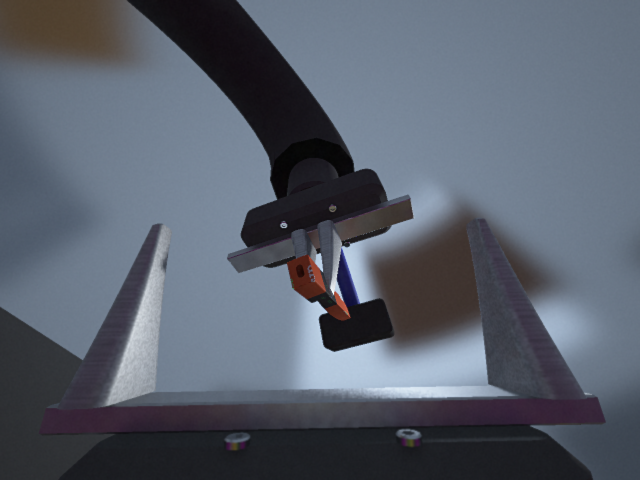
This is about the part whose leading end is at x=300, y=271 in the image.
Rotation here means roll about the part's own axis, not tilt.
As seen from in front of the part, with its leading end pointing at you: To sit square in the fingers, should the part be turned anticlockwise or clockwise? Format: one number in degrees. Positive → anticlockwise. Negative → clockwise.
-6
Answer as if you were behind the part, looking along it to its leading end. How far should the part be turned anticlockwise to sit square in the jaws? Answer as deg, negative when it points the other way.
6
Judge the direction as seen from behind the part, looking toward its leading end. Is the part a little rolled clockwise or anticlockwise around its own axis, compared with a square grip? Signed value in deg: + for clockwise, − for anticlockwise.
6
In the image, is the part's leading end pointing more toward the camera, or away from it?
toward
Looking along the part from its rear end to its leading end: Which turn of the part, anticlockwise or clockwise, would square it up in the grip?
anticlockwise
